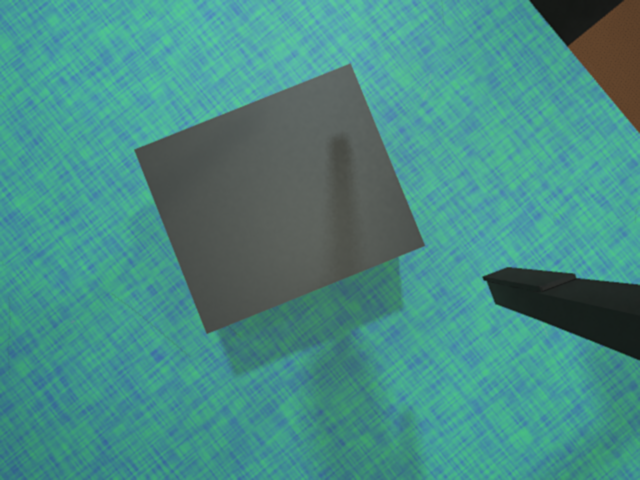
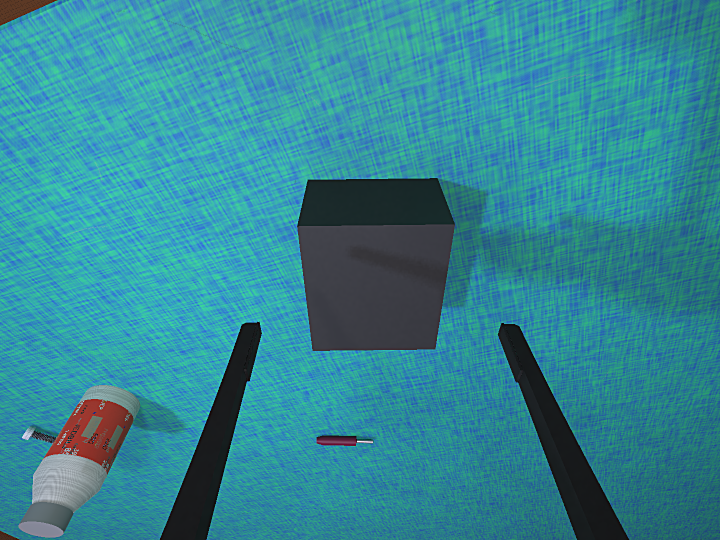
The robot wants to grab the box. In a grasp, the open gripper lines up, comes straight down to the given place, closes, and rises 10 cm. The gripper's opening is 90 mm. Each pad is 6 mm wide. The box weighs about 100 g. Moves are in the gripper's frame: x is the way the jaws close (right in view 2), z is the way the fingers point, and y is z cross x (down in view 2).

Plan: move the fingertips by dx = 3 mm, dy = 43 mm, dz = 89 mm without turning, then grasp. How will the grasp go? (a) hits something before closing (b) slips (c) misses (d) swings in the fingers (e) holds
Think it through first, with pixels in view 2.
Open fingertips: [301, 271] and [447, 272]
Their height above the table: 33 mm
Way in: clear.
The fingers overlap it by 22 mm from their tips.
Width at the pads: 79 mm
Once gripped, the pads press on it head-on.
Weight: about 100 g
Center of mass: [373, 267], 1 mm horizontally from the middle of where it's gripped
The pads can hold that.
Answer: e

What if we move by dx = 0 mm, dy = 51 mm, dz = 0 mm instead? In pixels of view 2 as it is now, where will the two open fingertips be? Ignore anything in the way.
[276, 406] and [473, 407]

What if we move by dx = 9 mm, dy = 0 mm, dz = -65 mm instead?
[246, 517] and [609, 516]

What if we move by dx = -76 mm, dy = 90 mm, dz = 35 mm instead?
[161, 391] and [317, 392]

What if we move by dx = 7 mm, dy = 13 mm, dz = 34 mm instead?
[294, 294] and [487, 296]
